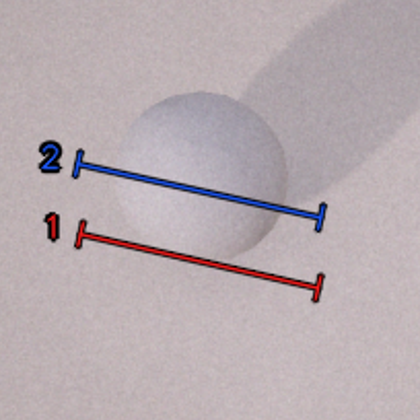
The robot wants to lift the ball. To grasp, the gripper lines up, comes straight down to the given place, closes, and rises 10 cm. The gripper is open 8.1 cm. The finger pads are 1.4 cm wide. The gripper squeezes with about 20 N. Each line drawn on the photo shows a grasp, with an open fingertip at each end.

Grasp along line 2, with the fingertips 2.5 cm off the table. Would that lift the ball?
Yes.
